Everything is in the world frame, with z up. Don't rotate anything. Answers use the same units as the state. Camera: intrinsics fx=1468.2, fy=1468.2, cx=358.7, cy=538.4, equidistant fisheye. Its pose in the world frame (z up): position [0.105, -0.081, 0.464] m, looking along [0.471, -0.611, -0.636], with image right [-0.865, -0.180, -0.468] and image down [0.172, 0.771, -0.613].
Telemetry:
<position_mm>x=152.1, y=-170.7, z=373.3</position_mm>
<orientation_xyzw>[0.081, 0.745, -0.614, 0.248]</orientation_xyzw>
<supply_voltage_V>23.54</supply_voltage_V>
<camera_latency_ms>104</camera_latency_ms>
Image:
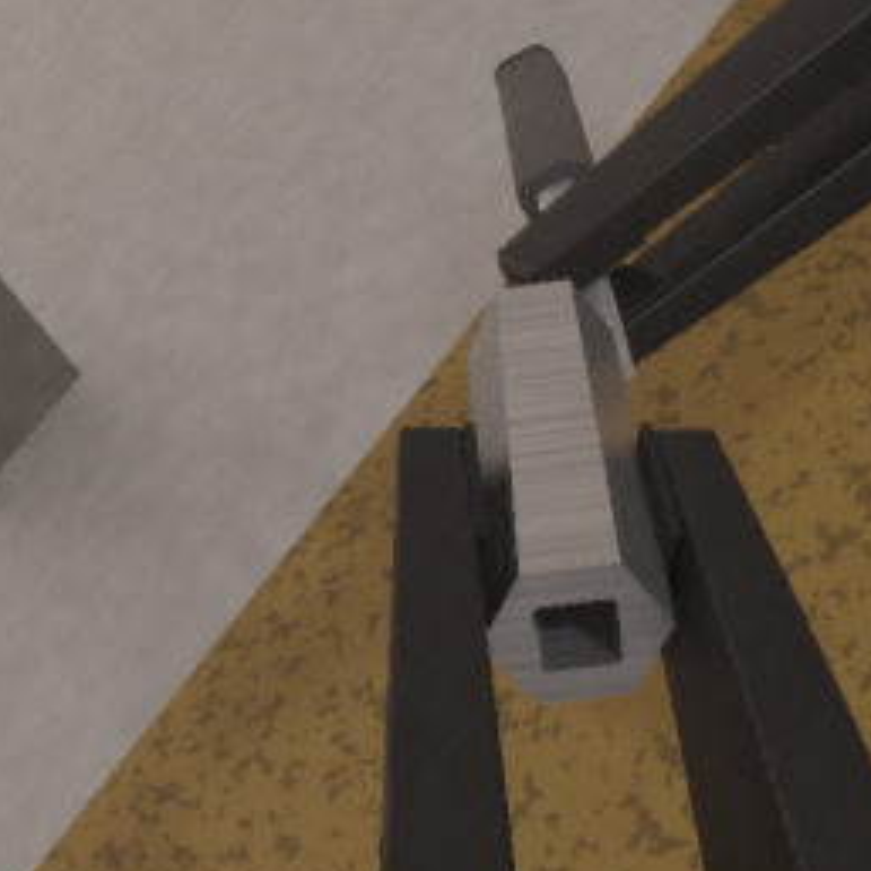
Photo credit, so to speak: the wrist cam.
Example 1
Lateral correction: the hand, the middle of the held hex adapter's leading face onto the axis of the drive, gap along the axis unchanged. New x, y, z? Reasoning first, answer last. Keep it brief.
Now at x=152.1, y=-170.7, z=373.3
Move by x=-3.1, y=2.8, z=-17.3
x: 152.1 - 3.1 = 149.0
y: -170.7 + 2.8 = -167.9
z: 373.3 - 17.3 = 356.0
Final answer: x=149.0, y=-167.9, z=356.0
